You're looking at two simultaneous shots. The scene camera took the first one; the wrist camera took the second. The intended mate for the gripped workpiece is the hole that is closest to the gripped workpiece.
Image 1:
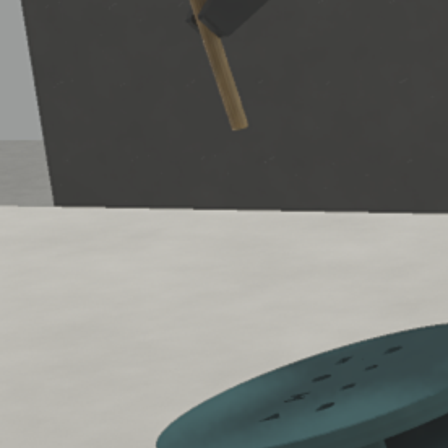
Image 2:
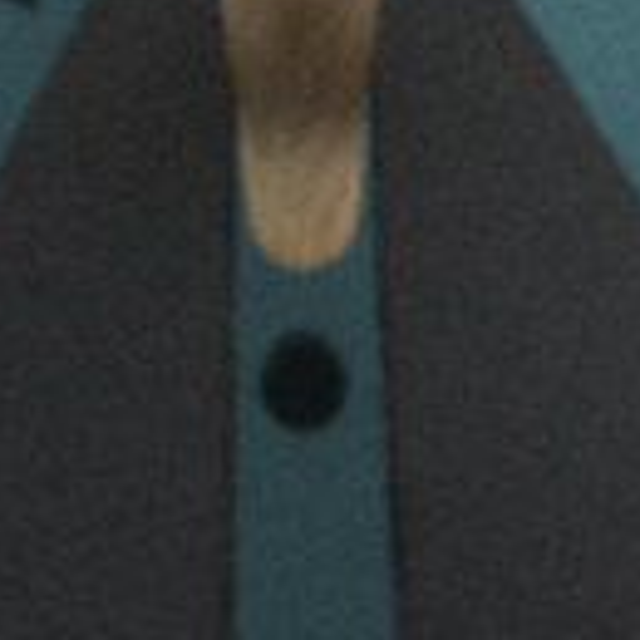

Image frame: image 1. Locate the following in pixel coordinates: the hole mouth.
(321, 378)

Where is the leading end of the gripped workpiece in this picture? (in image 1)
(240, 128)

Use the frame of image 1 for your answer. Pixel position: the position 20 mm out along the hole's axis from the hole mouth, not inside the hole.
(301, 316)

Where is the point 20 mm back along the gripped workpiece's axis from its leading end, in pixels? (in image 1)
(218, 62)

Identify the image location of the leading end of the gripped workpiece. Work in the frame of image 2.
(303, 209)

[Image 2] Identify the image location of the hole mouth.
(303, 381)

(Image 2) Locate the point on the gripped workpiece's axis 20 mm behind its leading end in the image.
(302, 126)

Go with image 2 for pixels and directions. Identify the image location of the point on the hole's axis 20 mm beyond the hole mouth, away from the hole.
(303, 347)

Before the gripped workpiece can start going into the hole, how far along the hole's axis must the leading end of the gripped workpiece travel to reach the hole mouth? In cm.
7.87 cm

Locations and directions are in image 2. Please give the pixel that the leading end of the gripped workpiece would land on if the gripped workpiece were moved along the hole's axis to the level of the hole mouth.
(304, 392)

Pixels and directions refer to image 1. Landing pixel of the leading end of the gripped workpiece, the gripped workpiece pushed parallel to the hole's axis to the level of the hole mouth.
(323, 377)

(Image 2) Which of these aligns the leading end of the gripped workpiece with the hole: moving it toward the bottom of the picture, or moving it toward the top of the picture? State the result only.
Up

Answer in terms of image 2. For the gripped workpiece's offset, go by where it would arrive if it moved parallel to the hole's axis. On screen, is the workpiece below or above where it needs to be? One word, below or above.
below
